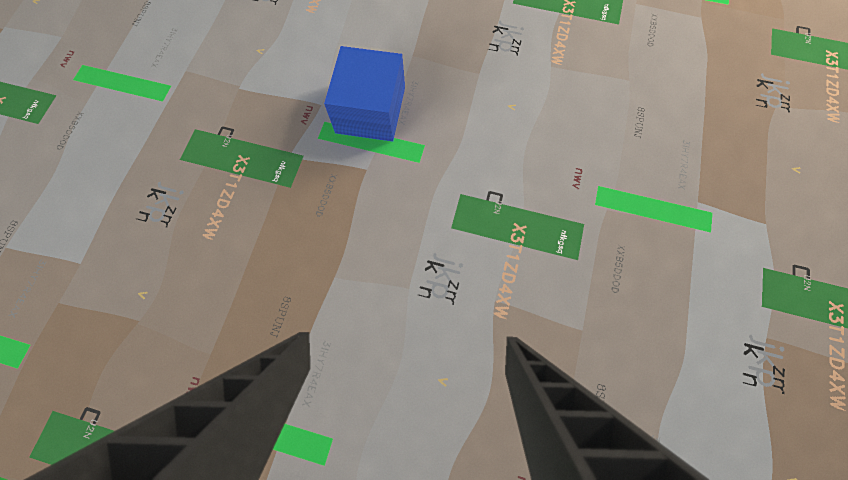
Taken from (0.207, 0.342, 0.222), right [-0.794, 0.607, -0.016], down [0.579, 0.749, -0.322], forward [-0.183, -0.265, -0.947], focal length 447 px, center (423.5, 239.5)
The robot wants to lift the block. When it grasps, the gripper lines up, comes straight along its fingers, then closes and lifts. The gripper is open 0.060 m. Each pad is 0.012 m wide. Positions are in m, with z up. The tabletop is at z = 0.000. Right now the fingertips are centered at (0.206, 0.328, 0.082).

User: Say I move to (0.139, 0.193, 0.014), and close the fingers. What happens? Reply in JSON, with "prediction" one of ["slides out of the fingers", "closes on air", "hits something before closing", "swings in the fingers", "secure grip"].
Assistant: {"prediction": "secure grip"}

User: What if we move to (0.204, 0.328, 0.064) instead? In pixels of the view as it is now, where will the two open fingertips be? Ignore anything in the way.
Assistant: (327, 351) and (501, 355)

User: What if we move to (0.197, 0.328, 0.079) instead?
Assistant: (335, 333) and (526, 337)
